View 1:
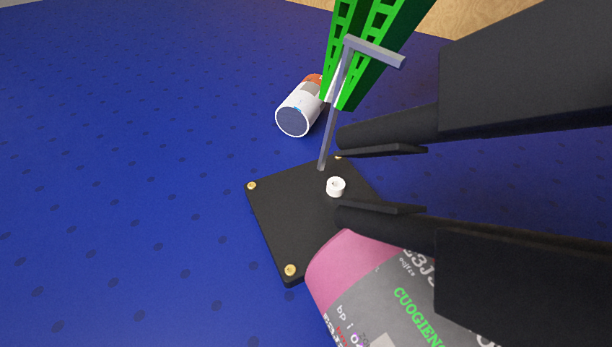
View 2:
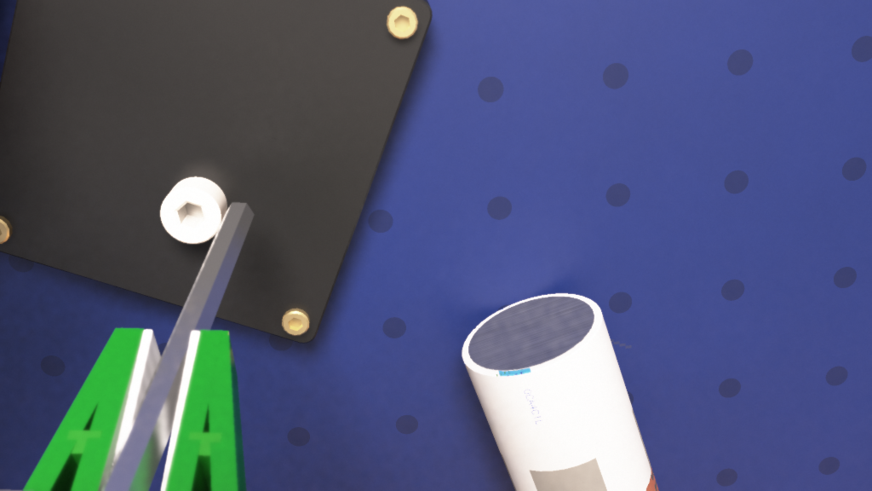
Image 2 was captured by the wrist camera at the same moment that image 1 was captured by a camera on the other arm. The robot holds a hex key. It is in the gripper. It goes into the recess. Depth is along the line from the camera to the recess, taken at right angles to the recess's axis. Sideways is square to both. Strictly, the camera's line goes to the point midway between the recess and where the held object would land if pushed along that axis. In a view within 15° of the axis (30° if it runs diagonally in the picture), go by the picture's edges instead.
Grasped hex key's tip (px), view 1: (320,168)
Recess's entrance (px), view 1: (336,182)
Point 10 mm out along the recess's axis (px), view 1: (337,172)
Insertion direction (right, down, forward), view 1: [-0.01, 0.68, 0.74]
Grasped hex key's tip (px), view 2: (240,212)
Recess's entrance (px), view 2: (190,216)
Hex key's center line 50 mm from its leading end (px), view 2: (176,366)
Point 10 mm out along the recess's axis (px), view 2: (179,233)
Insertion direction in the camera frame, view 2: [-0.05, -0.37, 0.93]
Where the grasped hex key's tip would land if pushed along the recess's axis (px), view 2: (246,199)
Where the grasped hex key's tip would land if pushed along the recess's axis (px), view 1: (319,176)
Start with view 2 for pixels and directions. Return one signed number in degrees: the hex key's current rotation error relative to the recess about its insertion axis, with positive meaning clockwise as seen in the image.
-18
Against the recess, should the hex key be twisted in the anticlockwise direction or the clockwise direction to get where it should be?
clockwise
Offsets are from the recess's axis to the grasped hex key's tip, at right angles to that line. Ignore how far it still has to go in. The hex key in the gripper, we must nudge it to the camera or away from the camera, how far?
Away from the camera, 9.2 mm.
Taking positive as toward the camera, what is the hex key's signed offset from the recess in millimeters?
+9.2 mm
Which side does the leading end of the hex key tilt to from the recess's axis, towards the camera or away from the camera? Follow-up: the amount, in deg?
Towards, 8 degrees
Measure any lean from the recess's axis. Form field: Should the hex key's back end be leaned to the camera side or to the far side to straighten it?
The back end should be leaned 8° to the camera side.
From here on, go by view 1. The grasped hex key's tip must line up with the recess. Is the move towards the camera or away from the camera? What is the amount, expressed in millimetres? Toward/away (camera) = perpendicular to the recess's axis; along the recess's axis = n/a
Towards, 3.9 mm
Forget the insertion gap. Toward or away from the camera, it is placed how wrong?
Too far away from the camera
